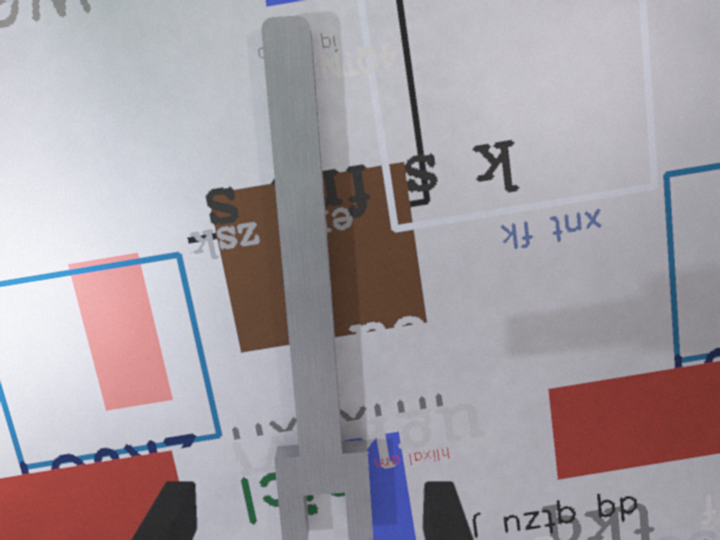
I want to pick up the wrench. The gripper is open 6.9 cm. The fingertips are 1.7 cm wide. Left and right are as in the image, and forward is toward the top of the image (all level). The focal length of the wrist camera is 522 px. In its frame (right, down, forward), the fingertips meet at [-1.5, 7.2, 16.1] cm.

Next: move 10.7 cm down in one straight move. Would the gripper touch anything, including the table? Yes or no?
No

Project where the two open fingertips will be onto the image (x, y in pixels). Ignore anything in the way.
[257, 375] and [392, 376]
